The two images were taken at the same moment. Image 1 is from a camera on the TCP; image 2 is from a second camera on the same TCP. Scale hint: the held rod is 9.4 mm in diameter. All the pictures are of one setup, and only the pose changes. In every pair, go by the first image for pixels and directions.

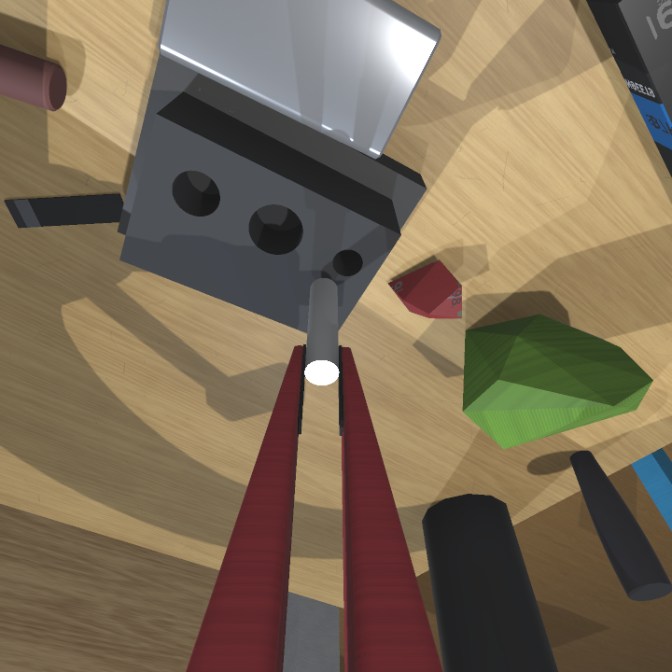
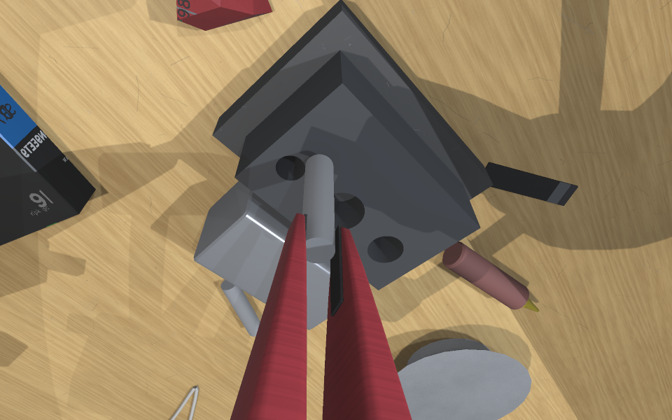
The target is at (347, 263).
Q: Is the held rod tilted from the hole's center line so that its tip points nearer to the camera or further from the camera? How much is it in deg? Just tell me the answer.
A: 0 degrees

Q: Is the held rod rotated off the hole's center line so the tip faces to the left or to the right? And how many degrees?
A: 0 degrees

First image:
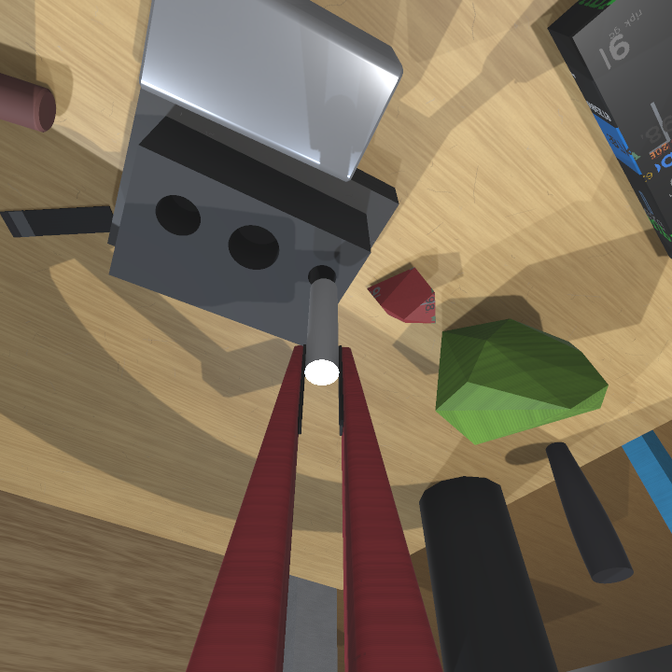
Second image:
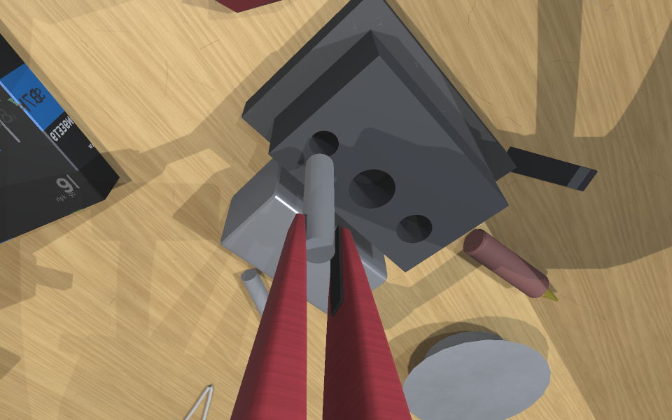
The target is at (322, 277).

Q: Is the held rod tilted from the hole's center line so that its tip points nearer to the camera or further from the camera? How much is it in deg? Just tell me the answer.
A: Further, 3 degrees

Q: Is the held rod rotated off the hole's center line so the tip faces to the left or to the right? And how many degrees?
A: 0 degrees
